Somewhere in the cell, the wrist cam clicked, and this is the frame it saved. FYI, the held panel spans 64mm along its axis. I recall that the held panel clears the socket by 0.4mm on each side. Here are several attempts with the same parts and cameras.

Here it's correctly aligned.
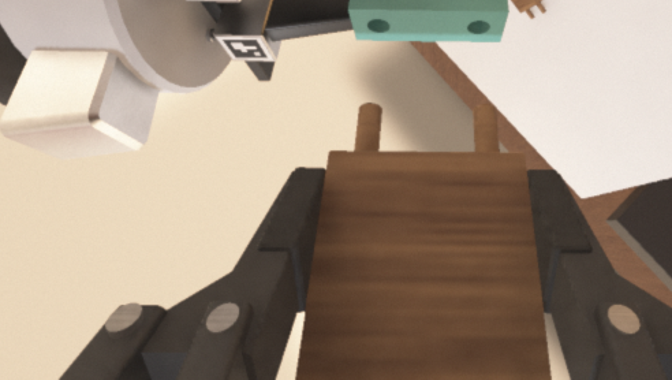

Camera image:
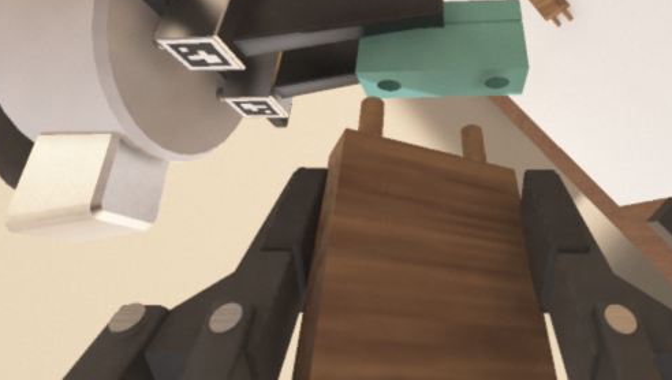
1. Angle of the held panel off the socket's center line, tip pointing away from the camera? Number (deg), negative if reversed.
14
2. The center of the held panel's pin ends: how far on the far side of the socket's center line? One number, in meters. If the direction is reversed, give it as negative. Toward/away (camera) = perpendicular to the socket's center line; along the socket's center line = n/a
0.0039
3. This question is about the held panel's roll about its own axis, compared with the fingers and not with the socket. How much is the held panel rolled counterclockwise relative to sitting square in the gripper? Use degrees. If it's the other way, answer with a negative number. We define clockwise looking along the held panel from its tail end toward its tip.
-26
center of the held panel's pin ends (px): (424, 116)
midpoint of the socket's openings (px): (442, 84)
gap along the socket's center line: 0.0087 m

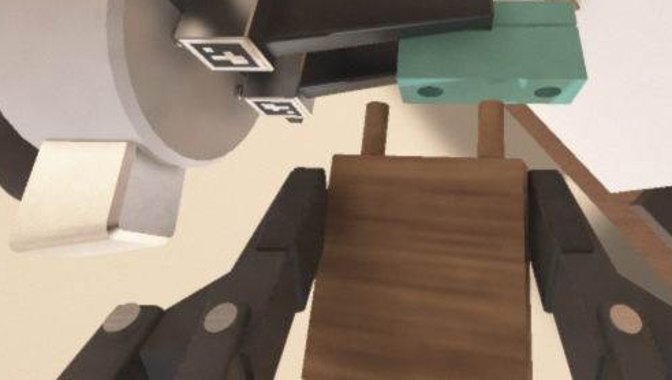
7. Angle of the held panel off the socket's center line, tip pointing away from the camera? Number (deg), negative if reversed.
-9
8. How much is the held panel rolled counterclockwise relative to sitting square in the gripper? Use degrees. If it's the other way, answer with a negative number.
18
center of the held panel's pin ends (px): (432, 102)
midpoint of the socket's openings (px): (488, 92)
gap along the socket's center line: 0.0032 m

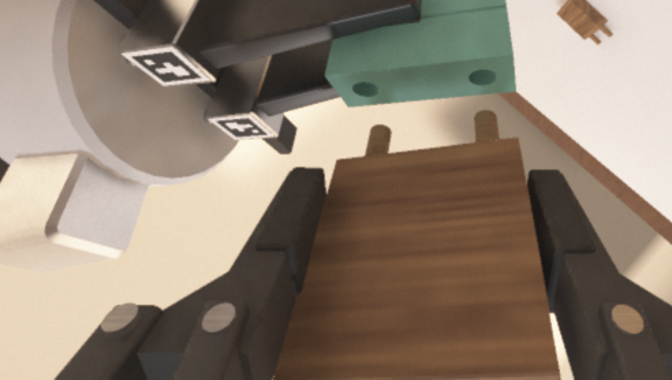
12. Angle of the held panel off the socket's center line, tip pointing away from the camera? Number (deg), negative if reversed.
16
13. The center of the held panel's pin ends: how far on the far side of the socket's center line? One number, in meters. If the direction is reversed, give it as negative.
0.0183
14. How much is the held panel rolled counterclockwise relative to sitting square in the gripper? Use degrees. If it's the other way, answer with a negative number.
14
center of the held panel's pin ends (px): (432, 123)
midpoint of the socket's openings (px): (422, 83)
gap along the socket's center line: 0.0022 m

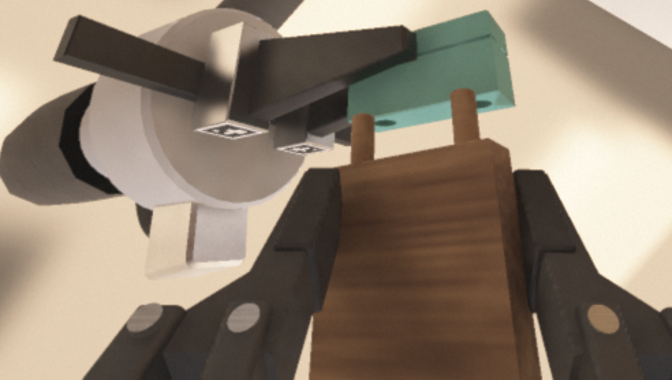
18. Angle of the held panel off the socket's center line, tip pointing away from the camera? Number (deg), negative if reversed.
1
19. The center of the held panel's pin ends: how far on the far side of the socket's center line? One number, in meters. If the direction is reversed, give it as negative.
-0.0112
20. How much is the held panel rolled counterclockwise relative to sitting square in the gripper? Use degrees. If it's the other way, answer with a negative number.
30
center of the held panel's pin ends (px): (410, 104)
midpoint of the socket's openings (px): (429, 114)
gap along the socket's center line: 0.0004 m

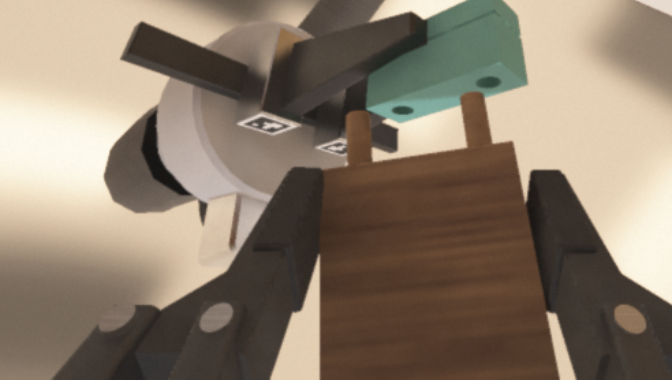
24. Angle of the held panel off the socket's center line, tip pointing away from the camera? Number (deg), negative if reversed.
-7
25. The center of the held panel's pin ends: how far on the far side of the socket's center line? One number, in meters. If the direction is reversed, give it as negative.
-0.0099
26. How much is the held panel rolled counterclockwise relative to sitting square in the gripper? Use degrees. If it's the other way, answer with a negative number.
11
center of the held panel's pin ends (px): (413, 104)
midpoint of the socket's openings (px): (442, 97)
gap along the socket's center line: 0.0065 m

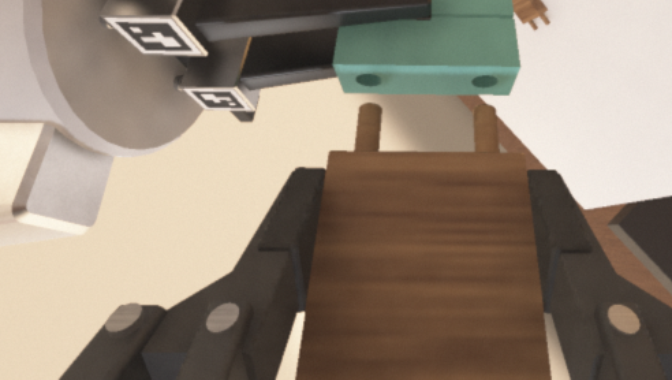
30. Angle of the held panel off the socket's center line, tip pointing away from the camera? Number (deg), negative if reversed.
0
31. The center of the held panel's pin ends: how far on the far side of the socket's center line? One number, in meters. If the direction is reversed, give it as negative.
0.0061
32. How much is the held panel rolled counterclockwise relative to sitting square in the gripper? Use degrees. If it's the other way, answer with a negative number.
0
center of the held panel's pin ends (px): (427, 107)
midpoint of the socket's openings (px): (427, 81)
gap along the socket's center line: 0.0052 m
